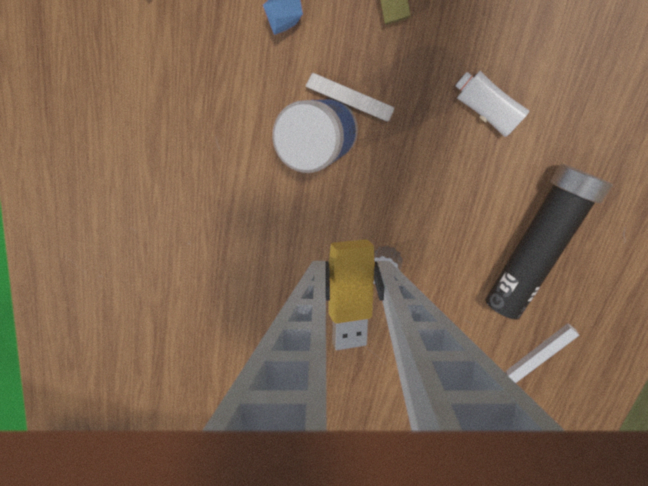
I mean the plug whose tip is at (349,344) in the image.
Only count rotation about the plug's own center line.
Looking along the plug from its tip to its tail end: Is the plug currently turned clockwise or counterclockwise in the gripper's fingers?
clockwise
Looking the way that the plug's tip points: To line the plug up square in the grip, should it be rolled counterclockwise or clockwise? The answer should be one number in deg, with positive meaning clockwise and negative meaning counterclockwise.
15.5
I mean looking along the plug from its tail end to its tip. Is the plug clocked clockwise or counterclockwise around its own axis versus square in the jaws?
counterclockwise
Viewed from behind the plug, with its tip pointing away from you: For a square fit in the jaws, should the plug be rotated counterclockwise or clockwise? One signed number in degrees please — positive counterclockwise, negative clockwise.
-15.5
